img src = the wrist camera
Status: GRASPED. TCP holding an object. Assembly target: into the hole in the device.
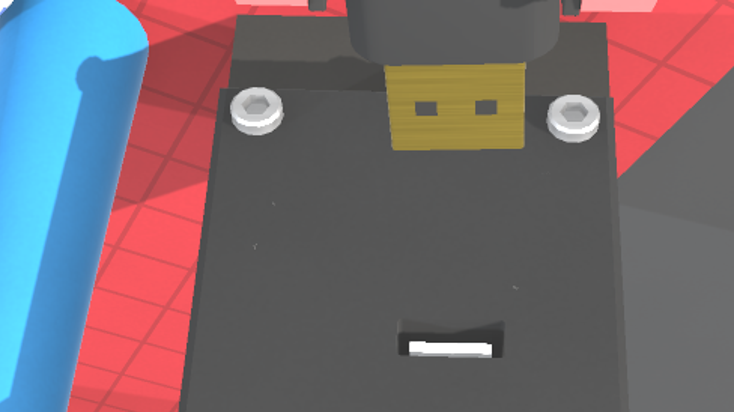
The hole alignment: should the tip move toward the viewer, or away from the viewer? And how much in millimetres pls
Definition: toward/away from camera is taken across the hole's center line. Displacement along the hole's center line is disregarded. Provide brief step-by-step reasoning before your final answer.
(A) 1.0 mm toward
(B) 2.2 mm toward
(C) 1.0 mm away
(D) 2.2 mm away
Tip at [458, 132], hole at [451, 337]
Gap along the axis ≈ 38.6 mm
Pushed straight in, it lands at [450, 353]
Its miss has a component of 15.8 px toward the viewer
Scale that way ≈ 7.31 px/mm
Offset = 15.8 / 7.31 = 2.2 mm
Answer: D
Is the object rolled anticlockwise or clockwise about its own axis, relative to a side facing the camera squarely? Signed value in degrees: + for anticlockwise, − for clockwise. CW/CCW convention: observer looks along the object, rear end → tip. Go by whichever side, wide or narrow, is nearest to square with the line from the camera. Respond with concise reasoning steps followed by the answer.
Across its tip, its midline runs from [393, 133] to [523, 131]
Square to the camera, that would run from [393, 135] to [523, 129]
So it's rolled about 2° clockwise
Answer: -2
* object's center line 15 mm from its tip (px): [453, 9]
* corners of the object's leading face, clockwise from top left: [394, 115], [523, 113], [523, 150], [392, 152]
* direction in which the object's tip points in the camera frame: [0.05, 0.52, 0.86]
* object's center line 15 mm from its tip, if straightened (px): [462, 12]
